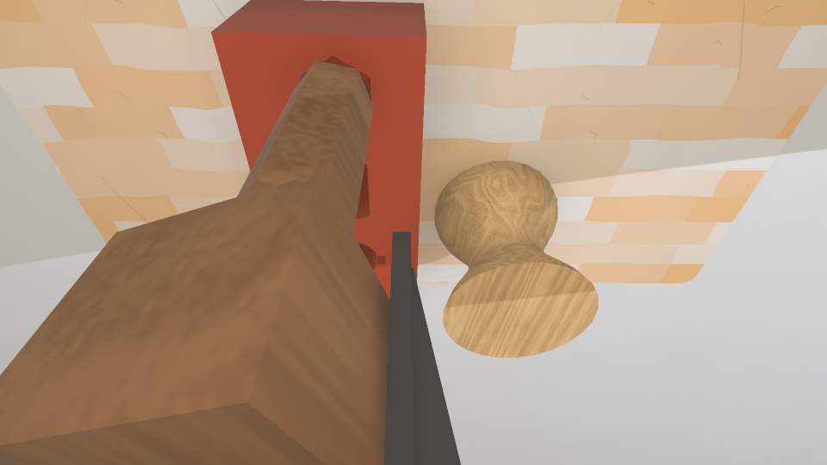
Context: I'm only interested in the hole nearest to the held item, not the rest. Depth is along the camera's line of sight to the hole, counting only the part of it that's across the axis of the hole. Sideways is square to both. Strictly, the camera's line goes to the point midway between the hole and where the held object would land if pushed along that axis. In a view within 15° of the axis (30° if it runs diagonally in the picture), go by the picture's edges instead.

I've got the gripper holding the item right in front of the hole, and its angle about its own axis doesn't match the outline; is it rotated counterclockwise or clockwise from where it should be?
It's rotated 19° counterclockwise from where it should be.
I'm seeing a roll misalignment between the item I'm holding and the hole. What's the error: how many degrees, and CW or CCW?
19° CCW
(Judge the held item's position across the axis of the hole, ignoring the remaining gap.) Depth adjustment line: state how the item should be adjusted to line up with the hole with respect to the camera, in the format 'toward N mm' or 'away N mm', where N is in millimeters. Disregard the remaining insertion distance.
away 1.9 mm
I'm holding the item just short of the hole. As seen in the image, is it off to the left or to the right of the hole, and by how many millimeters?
To the left, 0.7 mm
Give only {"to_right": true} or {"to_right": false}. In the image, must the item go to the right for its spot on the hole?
{"to_right": true}
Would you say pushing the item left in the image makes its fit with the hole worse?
Yes
